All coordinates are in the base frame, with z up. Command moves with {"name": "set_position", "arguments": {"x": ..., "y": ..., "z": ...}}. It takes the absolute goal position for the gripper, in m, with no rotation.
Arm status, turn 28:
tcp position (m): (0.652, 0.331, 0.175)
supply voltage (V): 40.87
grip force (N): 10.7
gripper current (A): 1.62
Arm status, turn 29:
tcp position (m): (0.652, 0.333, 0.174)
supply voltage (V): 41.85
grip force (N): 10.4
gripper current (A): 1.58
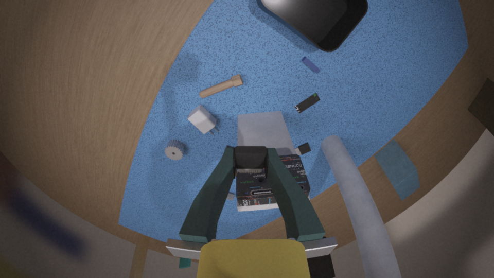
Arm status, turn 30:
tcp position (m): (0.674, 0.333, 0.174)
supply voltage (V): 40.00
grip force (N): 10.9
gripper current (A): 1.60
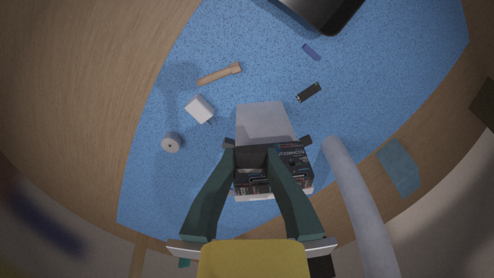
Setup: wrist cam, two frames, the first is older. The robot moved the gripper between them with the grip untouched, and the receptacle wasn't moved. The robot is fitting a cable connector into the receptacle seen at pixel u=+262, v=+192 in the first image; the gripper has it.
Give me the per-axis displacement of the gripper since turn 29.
(0.022, 0.000, 0.000)
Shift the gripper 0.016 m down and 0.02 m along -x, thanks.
{"name": "set_position", "arguments": {"x": 0.654, "y": 0.333, "z": 0.158}}
